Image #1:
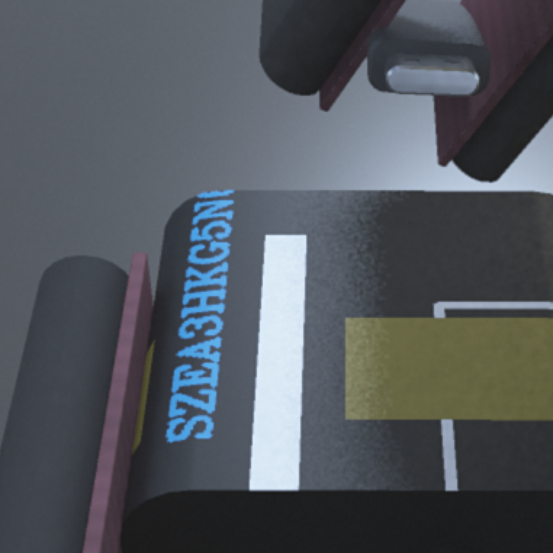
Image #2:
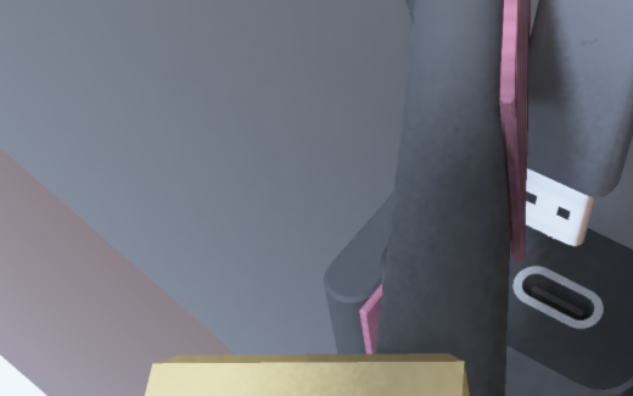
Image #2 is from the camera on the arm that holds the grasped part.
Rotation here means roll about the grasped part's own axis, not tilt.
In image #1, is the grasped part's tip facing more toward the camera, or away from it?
Toward
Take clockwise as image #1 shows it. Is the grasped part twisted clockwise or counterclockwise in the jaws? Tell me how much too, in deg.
25 degrees counterclockwise
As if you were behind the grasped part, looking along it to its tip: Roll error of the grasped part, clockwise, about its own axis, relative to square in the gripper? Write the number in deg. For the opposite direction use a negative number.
25
